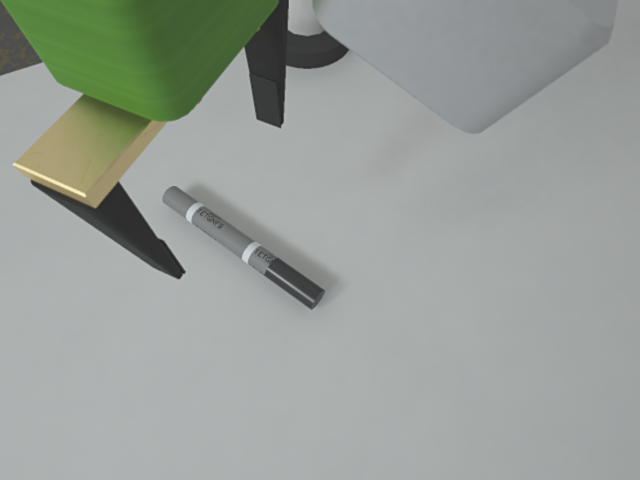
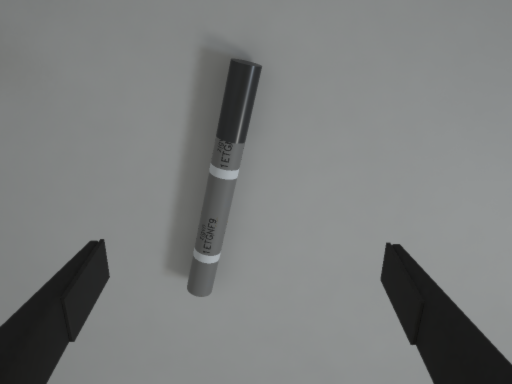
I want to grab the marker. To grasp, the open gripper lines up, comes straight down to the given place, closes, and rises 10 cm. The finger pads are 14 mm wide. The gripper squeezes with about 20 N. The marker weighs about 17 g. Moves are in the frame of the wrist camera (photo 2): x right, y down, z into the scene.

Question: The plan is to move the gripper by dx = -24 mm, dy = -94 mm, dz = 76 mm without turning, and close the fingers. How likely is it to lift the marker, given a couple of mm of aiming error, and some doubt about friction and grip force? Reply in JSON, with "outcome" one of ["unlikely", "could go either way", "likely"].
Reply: {"outcome": "unlikely"}

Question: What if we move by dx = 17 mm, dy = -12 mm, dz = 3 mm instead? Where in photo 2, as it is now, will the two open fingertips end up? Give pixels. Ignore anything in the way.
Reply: [163, 218] and [433, 222]

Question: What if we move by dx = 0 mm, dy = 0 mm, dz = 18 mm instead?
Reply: [125, 250] and [367, 252]

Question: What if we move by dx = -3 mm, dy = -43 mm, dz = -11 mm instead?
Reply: [85, 115] and [384, 119]
